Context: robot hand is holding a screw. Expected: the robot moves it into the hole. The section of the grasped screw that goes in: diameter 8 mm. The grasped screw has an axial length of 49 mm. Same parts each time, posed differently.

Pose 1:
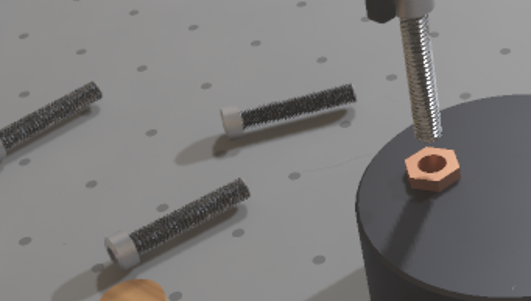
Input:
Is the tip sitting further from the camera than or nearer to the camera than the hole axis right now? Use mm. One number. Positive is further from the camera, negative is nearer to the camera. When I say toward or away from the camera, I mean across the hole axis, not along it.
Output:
0.0
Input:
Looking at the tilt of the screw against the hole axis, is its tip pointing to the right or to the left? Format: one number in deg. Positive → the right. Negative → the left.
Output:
0
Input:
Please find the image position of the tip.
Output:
[428, 134]
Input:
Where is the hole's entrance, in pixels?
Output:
[432, 163]

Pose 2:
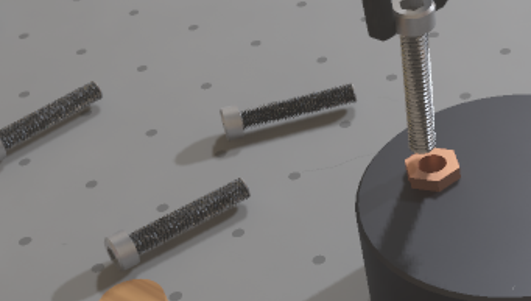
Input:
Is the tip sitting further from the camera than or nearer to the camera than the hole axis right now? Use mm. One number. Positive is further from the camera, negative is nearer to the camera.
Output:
3.5
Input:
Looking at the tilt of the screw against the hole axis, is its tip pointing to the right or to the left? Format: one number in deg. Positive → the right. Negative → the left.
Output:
-2
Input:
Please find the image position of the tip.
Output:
[422, 146]
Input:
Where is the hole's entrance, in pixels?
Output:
[432, 163]

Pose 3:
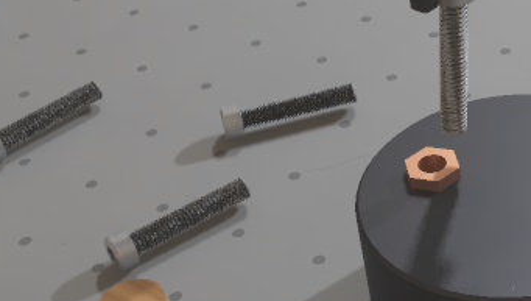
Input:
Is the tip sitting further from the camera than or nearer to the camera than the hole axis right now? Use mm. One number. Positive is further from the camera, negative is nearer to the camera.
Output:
2.6
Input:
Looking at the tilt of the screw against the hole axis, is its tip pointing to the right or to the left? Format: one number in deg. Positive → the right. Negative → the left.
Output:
-5
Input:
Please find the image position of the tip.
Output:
[453, 128]
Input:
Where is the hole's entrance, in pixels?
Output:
[432, 163]

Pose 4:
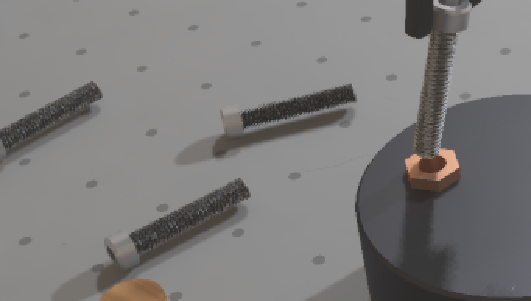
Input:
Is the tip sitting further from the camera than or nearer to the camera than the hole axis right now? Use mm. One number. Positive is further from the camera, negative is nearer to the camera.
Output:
1.4
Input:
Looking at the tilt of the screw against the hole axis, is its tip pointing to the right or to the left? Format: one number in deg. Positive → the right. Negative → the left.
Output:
-13
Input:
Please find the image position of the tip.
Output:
[425, 151]
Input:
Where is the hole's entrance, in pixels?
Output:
[432, 163]

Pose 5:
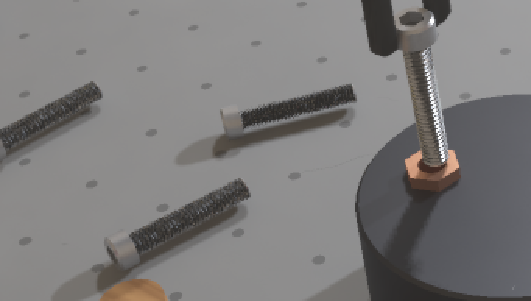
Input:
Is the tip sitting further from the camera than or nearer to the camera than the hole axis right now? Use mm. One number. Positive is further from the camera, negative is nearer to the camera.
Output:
0.4
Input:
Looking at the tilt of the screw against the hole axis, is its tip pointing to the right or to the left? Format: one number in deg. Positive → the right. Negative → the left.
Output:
2
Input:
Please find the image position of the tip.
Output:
[436, 158]
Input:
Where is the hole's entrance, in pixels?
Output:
[432, 163]

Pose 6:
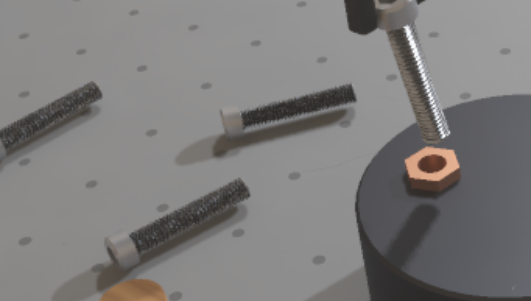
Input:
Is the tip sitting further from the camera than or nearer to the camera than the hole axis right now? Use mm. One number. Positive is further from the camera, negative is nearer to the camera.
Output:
-2.7
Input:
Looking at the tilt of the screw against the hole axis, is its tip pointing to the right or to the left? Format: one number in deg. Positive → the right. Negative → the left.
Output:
9
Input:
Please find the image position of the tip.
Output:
[436, 135]
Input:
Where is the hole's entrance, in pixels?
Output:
[432, 163]

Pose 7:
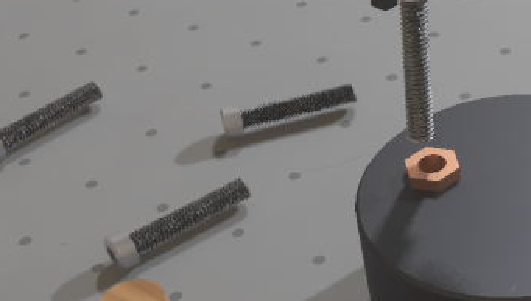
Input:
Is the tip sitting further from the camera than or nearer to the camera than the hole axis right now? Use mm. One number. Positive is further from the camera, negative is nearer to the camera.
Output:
2.8
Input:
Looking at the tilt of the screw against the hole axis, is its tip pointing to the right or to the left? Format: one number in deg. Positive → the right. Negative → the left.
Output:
-4
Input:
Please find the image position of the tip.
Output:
[420, 137]
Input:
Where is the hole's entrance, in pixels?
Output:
[432, 163]

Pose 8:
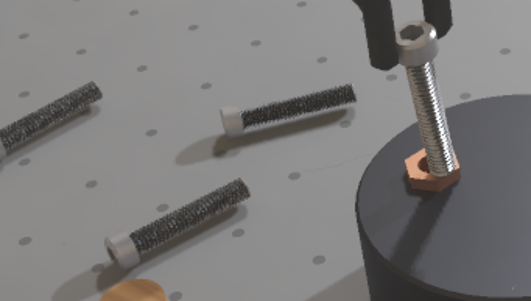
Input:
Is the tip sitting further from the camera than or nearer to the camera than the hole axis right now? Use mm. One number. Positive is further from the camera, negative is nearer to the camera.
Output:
-3.3
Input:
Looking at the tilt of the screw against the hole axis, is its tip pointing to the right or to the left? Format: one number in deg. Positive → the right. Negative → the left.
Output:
5
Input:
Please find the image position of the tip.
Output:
[443, 168]
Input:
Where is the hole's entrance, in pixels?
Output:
[432, 163]
